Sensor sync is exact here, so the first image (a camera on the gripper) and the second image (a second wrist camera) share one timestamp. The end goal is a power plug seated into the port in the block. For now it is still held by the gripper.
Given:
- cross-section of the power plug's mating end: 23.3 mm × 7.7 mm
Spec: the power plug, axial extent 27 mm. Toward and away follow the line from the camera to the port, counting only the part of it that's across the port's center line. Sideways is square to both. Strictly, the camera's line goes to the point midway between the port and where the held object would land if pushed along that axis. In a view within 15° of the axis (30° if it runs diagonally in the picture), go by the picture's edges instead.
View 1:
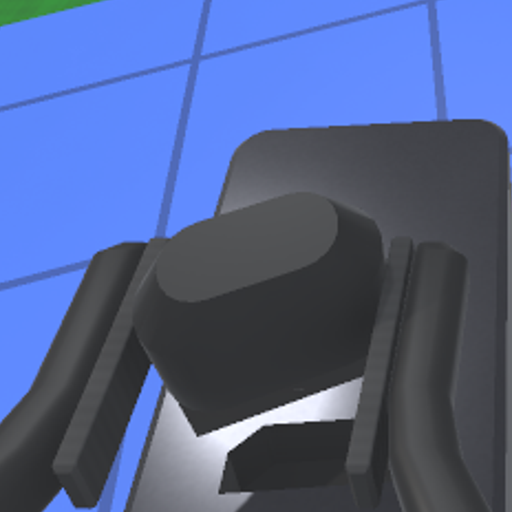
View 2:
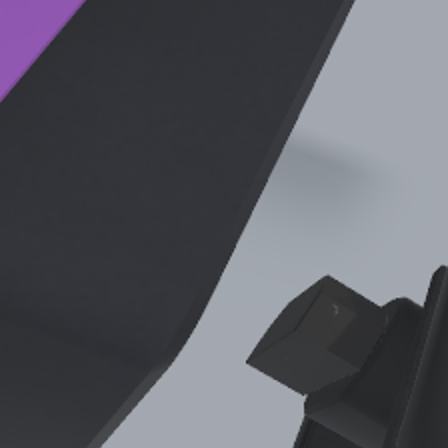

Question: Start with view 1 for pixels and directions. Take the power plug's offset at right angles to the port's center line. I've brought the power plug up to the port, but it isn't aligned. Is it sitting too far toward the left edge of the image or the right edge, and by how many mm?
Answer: The left edge, 0.9 mm

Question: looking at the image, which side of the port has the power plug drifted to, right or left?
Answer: left

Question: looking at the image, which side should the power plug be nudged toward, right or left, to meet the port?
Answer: right

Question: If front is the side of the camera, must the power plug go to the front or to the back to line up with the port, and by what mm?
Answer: To the front, 4.3 mm.

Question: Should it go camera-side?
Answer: Yes.

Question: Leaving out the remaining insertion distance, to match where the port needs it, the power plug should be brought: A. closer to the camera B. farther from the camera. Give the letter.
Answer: A

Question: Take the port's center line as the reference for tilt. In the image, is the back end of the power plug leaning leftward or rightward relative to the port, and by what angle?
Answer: Leftward, 3°

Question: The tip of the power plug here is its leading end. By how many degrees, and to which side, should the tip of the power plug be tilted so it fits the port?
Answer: 3° to the left

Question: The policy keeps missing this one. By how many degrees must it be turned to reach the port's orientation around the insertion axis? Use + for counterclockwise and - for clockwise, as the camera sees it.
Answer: -18°

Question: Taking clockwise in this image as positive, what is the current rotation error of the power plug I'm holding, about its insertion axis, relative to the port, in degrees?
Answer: -18°

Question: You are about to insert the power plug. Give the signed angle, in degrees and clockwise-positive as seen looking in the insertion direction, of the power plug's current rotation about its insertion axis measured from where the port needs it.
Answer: -18°

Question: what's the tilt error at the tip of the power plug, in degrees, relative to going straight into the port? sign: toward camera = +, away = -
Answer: -8°
